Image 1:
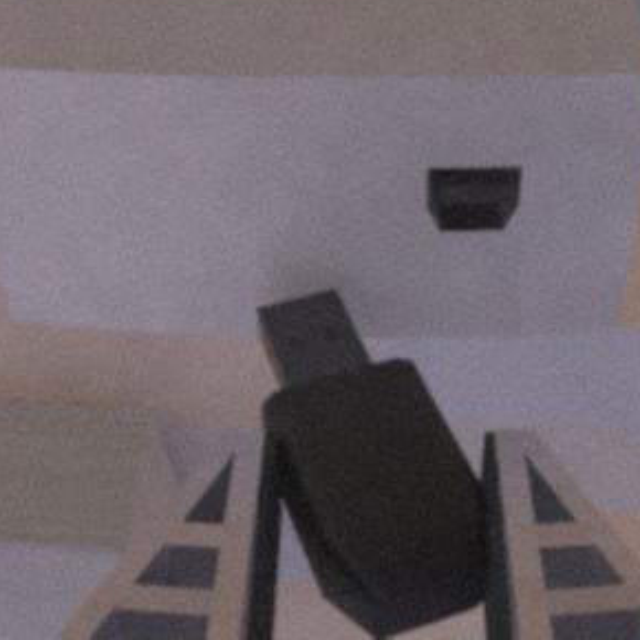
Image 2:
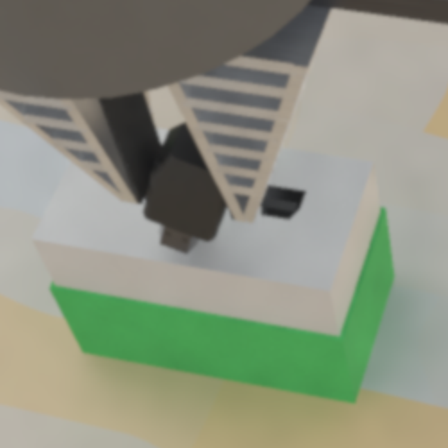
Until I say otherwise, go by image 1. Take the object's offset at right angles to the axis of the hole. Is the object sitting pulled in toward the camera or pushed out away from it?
Pushed out away from the camera, 14 mm.
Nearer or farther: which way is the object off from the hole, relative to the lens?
Farther
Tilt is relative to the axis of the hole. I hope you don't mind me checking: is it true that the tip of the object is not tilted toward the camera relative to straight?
No
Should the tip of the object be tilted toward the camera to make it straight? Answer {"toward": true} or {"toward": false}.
{"toward": false}
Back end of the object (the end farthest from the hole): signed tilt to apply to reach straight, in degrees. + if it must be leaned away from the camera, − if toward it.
-3°
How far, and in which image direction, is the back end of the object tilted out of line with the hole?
21° to the right
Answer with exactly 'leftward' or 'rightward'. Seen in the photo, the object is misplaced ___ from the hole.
leftward
